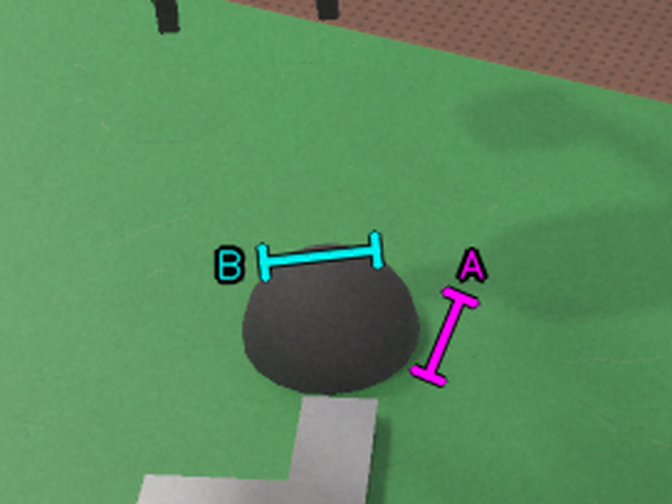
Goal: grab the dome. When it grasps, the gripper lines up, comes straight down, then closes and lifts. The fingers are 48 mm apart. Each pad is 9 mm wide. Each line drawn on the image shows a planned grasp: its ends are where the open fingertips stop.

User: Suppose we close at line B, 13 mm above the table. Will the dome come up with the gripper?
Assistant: No
